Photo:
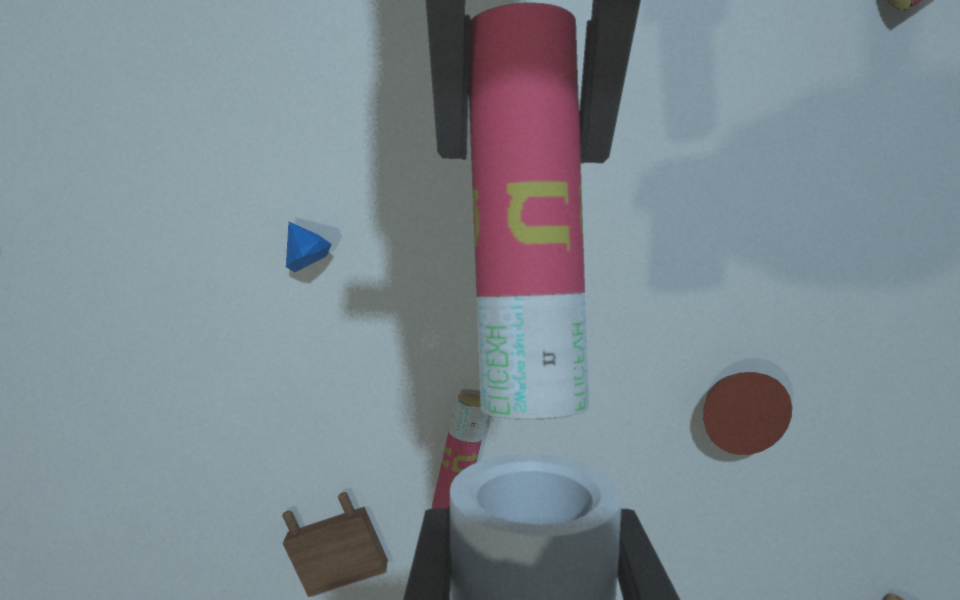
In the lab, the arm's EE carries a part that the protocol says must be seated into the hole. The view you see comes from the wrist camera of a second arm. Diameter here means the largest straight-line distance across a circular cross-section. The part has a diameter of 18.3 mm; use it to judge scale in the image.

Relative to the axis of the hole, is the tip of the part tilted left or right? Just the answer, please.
right
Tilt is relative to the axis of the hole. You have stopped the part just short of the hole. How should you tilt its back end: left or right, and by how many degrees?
Right, 3°
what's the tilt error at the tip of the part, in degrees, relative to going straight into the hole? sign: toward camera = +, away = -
+10°
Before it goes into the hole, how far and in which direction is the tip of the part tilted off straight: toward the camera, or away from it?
10° toward the camera
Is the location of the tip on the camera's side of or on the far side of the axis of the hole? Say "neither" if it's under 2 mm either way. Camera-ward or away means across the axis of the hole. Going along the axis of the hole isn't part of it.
far side
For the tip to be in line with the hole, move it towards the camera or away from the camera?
towards
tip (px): [534, 410]
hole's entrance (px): [534, 490]
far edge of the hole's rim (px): [535, 464]
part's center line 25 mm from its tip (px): [529, 263]
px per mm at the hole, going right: 6.0
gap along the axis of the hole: 12 mm
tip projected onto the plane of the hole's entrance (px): [533, 477]
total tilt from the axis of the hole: 11°
